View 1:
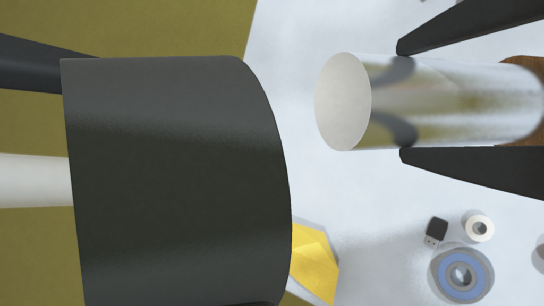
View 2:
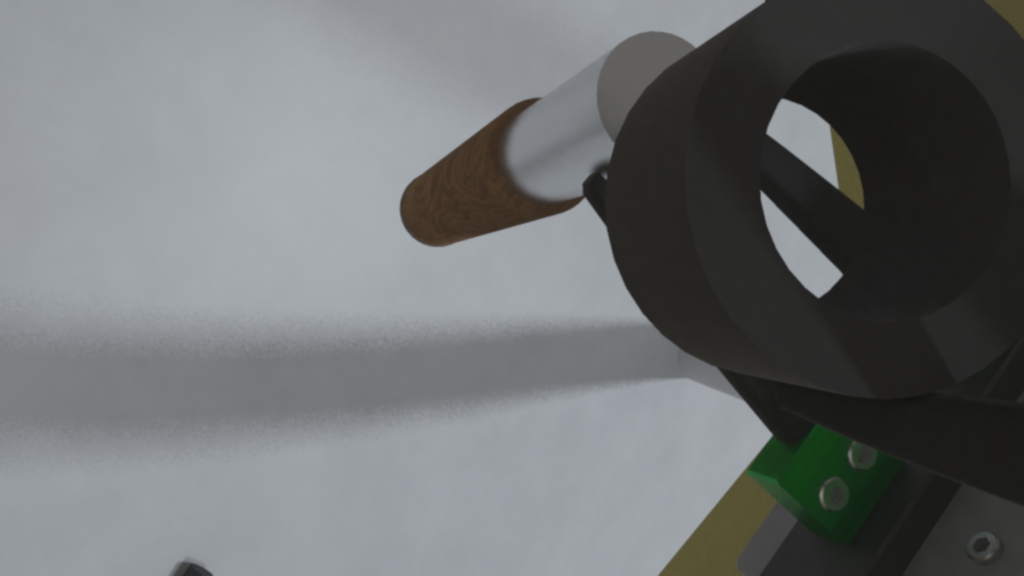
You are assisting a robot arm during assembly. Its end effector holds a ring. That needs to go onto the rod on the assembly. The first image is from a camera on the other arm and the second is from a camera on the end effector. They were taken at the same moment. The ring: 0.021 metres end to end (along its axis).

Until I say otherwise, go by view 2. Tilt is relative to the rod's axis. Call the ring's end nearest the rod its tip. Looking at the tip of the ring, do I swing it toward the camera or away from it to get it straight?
Toward
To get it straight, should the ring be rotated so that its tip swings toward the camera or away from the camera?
Toward the camera
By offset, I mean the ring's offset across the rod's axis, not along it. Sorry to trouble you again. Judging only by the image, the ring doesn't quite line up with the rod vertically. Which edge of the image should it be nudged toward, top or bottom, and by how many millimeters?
Top, 16.2 mm
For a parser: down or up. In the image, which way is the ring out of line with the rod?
down
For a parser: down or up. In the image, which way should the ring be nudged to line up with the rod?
up
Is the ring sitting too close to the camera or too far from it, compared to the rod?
Too close
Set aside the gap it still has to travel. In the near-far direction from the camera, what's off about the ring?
It's too near the camera.
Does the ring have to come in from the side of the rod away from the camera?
No
